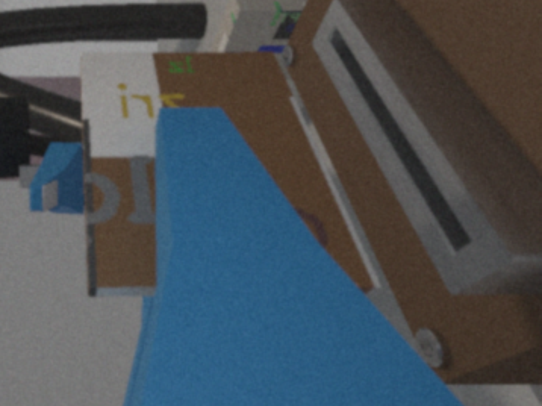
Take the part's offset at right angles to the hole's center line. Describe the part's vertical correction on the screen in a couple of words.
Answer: Move it up
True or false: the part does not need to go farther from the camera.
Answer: False
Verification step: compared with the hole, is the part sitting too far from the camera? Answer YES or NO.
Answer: NO
